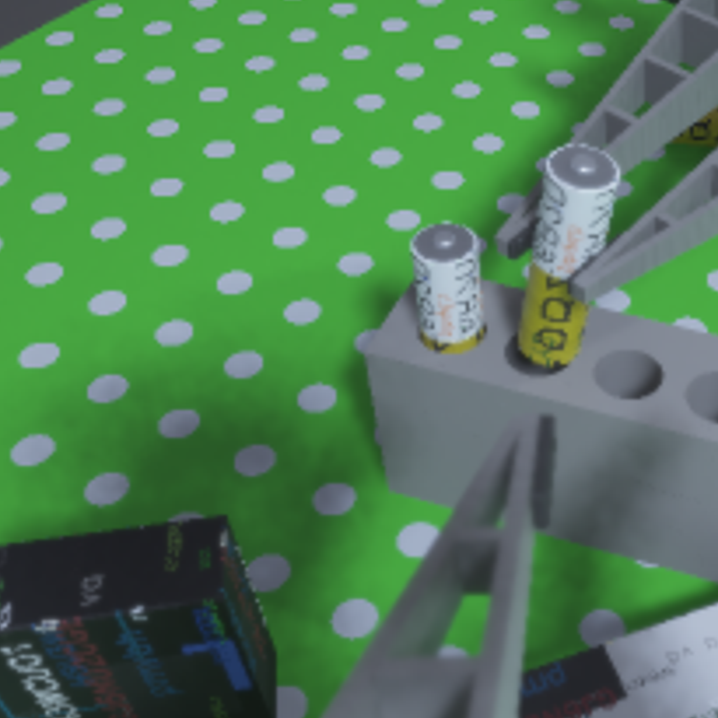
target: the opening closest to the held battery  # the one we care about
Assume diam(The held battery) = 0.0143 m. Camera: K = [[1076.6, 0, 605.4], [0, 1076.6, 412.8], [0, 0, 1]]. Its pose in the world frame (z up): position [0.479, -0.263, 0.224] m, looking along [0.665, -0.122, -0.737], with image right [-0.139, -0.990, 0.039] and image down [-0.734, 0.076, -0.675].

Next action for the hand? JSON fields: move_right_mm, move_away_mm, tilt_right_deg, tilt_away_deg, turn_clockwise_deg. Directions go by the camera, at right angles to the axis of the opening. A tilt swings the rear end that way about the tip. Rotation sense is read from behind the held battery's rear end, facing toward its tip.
{"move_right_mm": -2.4, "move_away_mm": 0.2, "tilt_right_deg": -7, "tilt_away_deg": 3, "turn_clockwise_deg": 0}

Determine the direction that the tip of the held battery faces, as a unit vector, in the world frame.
[0.07, 0.12, -0.99]

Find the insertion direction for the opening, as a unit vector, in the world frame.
[0.00, 0.00, -1.00]

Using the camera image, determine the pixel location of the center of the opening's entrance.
(539, 351)

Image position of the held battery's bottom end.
(549, 343)

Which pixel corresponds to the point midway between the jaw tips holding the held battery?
(539, 269)

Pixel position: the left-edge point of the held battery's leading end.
(517, 340)

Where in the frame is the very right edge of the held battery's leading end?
(580, 346)

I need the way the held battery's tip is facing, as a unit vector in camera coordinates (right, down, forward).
[-0.17, 0.63, 0.76]

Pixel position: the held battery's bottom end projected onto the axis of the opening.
(538, 342)

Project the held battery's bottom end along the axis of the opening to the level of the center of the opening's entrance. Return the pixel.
(549, 352)
